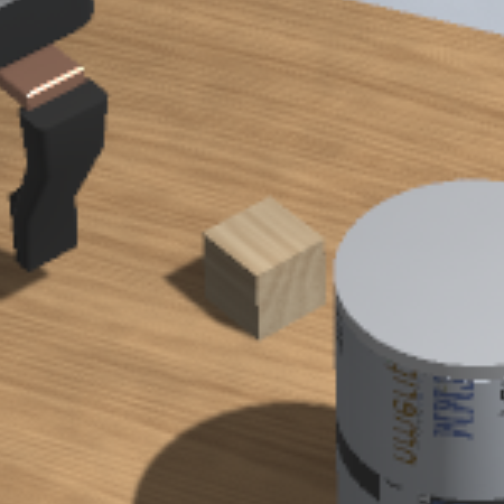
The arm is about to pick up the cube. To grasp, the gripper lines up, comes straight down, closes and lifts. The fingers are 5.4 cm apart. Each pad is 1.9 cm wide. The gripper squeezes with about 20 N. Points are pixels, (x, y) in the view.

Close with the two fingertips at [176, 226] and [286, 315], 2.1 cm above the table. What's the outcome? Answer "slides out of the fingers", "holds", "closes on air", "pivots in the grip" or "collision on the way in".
holds
